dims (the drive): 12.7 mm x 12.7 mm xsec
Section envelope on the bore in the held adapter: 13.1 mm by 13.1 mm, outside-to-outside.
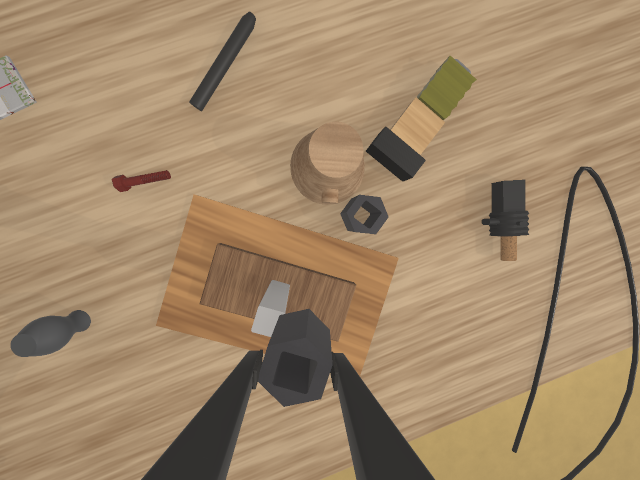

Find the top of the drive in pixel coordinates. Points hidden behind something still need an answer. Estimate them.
(268, 322)
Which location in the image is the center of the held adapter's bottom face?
(300, 335)
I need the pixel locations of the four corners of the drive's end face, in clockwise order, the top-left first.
(258, 305), (285, 312), (277, 338), (250, 331)
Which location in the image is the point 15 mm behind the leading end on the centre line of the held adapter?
(297, 354)
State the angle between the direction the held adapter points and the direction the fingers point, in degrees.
5
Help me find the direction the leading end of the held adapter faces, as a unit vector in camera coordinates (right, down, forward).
[0.00, -0.12, 0.99]
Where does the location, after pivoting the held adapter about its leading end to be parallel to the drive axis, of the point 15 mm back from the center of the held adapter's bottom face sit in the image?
(300, 352)
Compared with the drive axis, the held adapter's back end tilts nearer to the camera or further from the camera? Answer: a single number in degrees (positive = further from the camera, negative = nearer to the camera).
3
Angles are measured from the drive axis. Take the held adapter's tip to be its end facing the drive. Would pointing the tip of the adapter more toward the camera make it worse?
Yes
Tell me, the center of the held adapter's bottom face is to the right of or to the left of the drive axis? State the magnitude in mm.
15.4 mm right
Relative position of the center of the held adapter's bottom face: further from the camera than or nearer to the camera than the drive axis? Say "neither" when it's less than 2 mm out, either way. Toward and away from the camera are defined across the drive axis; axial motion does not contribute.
Further
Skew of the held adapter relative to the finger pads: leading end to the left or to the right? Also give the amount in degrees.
4° right
